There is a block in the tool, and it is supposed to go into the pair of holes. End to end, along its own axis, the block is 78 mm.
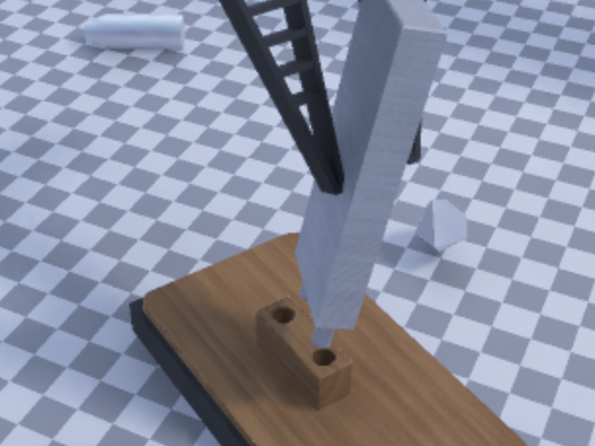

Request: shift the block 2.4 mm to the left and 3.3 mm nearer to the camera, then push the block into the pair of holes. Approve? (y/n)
No. That move goes the wrong way. Tilt the block's top 11° to the left and 7° nearer to the camera, pivoting on its tip. Roll it 26° anticlockwise, as seen from its top. Shift the block 2.4 mm to the left and 3.3 mm further from the camera. Then guide it straight in.

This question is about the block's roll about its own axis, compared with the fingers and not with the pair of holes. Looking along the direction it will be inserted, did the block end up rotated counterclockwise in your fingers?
No

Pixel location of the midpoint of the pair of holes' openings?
(302, 334)

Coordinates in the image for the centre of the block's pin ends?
(313, 320)

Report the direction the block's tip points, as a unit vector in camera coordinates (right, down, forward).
[-0.18, 0.83, 0.52]

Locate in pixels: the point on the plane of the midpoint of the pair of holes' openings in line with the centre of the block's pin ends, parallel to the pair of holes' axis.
(312, 345)

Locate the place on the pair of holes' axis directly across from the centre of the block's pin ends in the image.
(303, 309)

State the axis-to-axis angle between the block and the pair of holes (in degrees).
13°
